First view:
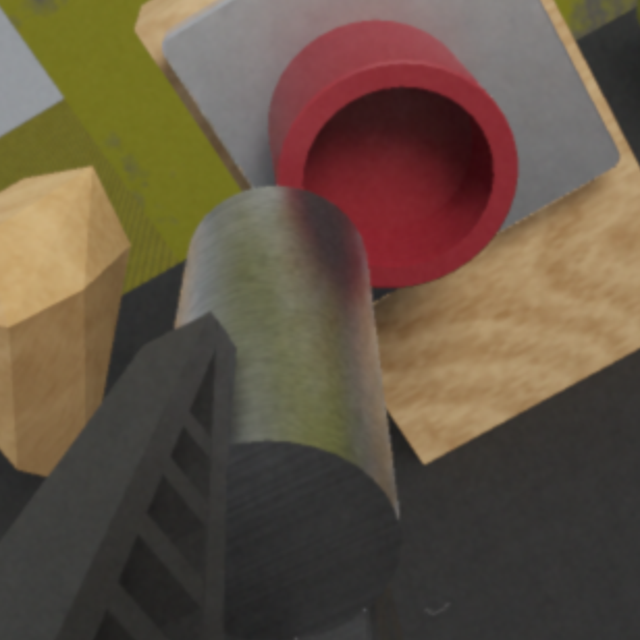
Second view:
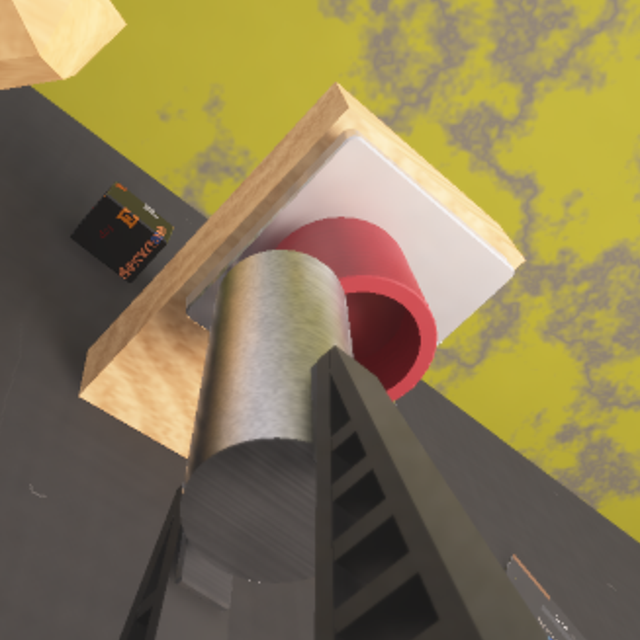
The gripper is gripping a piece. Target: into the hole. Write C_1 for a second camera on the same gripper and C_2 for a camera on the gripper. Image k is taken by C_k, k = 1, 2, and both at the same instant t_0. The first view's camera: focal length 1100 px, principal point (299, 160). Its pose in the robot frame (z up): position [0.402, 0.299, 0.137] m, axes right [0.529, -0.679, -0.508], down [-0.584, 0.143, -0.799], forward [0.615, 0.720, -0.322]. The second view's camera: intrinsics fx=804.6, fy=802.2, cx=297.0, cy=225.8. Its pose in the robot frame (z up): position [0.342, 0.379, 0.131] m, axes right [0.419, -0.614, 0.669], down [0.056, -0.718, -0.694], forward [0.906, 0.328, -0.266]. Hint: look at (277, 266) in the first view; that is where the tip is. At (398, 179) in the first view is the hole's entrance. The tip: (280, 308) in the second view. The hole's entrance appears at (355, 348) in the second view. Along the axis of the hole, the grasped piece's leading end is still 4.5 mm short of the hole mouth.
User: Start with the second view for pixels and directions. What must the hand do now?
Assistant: Tilt the piece's back end 5 degrees right and 4 degrees to the far side, pivoting on its tip. Shift the piece 14 mm right and 18 mm to the far side. Then push it straight in.
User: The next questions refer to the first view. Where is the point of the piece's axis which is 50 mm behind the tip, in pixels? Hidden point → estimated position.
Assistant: (271, 492)
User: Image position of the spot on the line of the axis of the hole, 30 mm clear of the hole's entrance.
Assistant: (436, 260)
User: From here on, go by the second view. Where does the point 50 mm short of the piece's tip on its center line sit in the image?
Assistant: (276, 474)
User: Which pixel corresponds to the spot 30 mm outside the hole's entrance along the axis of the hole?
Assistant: (383, 439)
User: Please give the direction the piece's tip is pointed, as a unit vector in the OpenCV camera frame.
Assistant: [-0.01, -0.41, 0.91]
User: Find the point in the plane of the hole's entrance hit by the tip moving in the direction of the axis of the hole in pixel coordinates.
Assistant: (278, 297)
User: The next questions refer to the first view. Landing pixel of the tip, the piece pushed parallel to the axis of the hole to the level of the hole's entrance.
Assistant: (275, 254)
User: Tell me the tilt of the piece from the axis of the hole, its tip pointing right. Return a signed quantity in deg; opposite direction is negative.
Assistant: 5
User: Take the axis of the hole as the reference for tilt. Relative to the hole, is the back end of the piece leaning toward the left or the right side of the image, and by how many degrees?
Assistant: Toward the left side, 5 degrees
